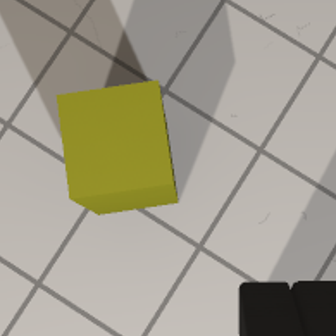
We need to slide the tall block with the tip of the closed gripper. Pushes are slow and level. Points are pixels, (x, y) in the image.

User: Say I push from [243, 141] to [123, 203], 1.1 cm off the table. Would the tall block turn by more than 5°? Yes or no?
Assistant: Yes
